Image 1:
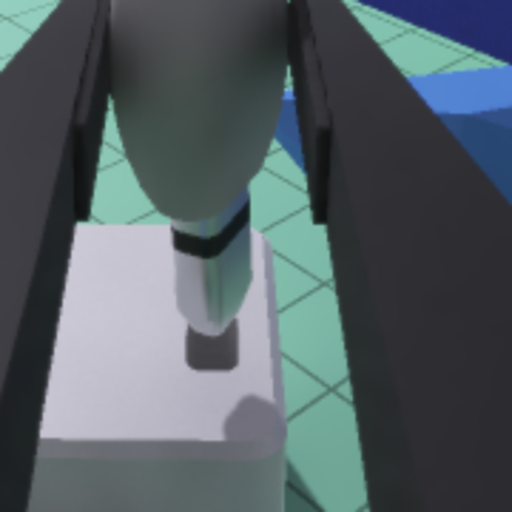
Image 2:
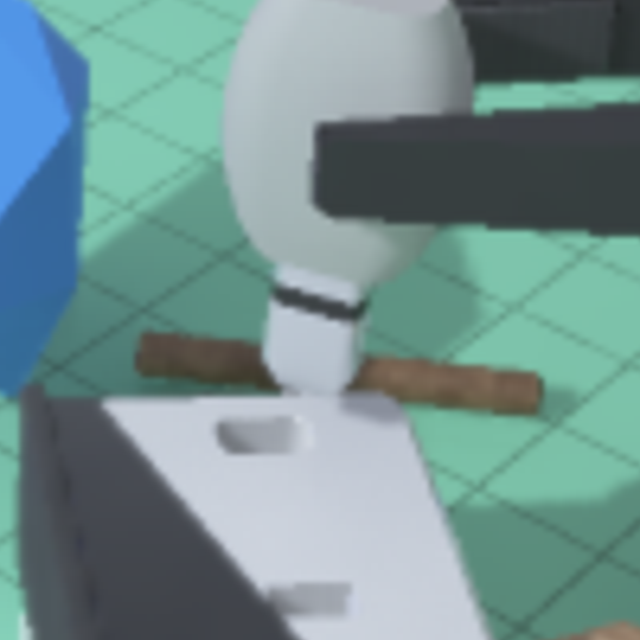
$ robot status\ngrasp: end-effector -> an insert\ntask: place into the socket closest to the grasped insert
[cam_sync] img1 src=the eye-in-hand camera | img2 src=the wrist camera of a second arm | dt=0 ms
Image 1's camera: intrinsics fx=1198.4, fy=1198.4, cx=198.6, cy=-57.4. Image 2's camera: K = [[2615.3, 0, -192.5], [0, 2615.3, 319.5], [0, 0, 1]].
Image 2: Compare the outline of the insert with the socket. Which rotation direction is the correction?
Counterclockwise
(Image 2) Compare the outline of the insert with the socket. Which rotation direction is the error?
Clockwise
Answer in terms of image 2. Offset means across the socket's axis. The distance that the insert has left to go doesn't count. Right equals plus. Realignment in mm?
-4 mm
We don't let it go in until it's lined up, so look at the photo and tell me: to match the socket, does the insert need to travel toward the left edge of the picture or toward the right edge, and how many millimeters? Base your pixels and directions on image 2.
Toward the left edge, 4 mm
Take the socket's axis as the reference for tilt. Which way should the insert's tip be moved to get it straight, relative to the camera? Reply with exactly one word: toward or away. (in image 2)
toward
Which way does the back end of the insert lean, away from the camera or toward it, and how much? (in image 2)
Toward the camera, 3 degrees.
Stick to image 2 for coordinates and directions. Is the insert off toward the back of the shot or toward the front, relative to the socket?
Toward the back
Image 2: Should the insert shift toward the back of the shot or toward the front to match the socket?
Toward the front
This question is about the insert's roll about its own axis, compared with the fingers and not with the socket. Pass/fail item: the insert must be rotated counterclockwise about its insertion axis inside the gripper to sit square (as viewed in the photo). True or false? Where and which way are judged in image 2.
True
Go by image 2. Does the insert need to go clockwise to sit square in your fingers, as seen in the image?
No
